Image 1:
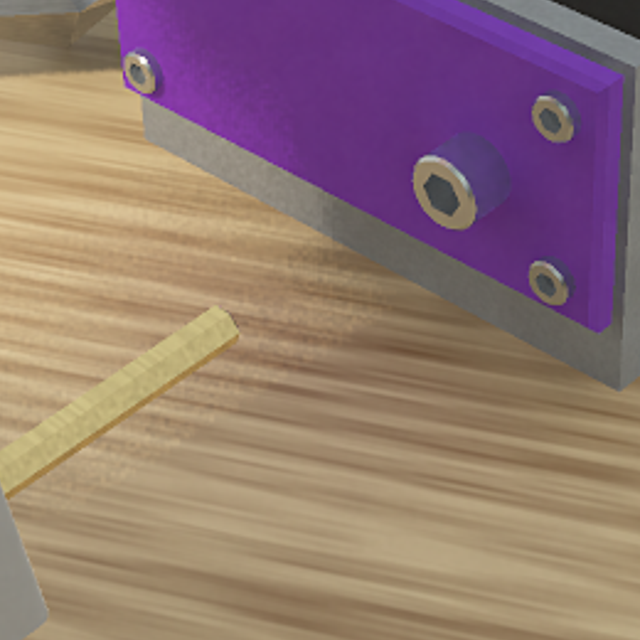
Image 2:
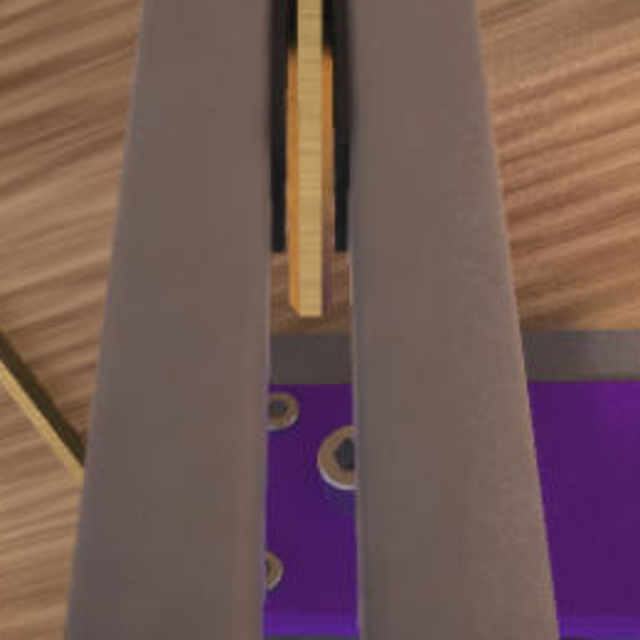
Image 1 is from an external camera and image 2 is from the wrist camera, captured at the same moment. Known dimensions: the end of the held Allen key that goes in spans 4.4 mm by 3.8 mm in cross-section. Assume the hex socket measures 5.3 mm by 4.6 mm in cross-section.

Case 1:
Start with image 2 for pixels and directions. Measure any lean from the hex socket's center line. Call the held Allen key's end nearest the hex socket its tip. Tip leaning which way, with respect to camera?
Toward the camera.
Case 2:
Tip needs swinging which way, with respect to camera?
Away from the camera.
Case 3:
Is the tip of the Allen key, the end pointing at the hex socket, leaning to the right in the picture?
No
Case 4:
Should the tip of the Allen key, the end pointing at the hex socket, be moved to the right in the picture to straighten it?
Yes
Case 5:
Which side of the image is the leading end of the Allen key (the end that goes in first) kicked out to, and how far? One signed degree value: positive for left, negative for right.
8.6°
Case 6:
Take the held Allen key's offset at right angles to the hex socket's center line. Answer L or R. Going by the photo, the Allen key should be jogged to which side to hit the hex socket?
R
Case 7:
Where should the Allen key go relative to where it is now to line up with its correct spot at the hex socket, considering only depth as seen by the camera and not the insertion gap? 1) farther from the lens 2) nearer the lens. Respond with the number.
1
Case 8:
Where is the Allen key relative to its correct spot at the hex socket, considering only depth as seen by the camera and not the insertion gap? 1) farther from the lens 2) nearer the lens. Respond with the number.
2
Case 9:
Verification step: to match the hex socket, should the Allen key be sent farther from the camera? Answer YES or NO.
YES
